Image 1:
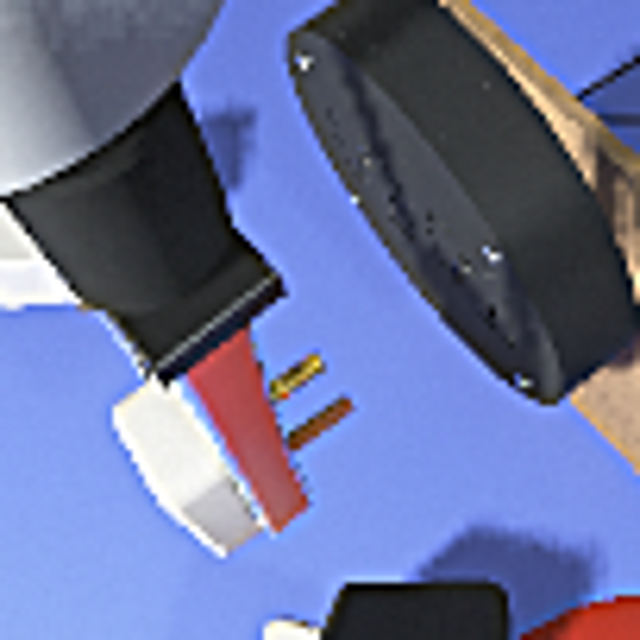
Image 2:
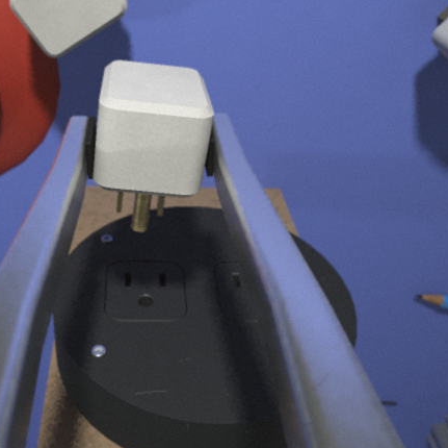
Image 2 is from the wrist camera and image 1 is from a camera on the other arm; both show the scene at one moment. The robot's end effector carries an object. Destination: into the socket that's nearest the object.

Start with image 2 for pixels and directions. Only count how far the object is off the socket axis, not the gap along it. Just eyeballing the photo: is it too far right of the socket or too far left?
It's too far left.
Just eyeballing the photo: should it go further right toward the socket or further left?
It should go further right.
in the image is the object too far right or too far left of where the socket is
too far left
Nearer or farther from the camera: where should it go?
farther
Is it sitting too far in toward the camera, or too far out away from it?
Too far in toward the camera
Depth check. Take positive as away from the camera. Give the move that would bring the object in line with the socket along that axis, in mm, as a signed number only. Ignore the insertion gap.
+11.8
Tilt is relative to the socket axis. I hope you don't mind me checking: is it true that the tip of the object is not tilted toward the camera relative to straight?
No
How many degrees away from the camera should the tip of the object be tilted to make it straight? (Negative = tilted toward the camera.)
4°
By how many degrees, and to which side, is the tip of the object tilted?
5° to the left
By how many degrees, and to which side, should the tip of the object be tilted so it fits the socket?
5° to the right
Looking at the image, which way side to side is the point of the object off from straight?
Left
